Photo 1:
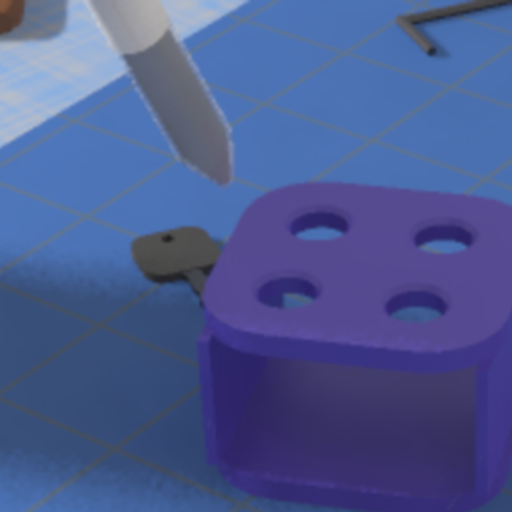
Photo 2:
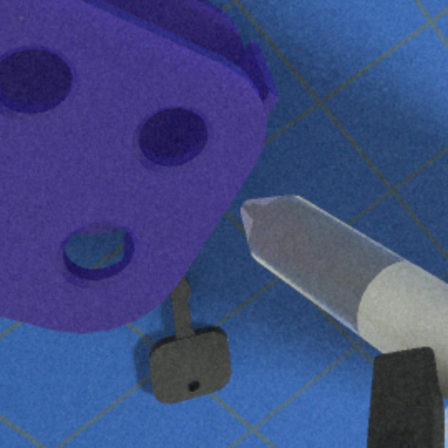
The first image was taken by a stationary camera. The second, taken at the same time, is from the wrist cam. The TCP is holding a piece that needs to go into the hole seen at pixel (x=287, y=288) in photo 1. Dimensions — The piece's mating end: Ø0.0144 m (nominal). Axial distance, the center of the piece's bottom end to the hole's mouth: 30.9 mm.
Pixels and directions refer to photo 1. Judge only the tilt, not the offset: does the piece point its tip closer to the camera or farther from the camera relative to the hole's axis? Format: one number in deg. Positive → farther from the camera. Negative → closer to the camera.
11

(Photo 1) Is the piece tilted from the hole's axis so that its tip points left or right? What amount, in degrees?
right, 21 degrees

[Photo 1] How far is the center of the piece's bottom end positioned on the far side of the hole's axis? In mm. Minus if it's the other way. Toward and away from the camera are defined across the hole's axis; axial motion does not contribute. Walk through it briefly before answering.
Photo 1: tip at (226, 182), hole at (287, 288)
Photo 2: tip at (248, 208), hole at (173, 140)
Let g be the gap along the axis, d the offset away from photo 1's camera, and s the offset to the right in photo 1
s ≈ -13.0 mm
In photo 1 it looks 25.5 mm out along the axis: 0.85 g + 0.53 d + 0.01 s = 25.5
In photo 2 it looks 16.4 mm out along the axis: 0.45 g + 0.85 d - 0.28 s = 16.4
Solving: g = 31.0 mm, d = -1.4 mm
Final answer: -1.4

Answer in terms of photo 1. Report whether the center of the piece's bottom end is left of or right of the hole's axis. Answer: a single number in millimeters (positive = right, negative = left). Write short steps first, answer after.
Tip at (226, 182), hole at (287, 288)
Gap along the axis ≈ 30.9 mm
Pushed straight in, it lands at (234, 294)
Its miss has a component of 53.2 px left
Scale that way ≈ 4.08 px/mm
Offset = 53.2 / 4.08 = 13.0 mm
Final answer: -13.0
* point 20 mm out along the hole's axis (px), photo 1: (283, 217)
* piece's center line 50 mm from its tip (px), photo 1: (135, 24)
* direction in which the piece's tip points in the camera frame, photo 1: [0.35, 0.56, 0.75]
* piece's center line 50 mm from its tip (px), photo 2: (399, 307)
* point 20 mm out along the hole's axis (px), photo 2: (178, 182)
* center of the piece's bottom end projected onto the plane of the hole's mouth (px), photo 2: (232, 140)
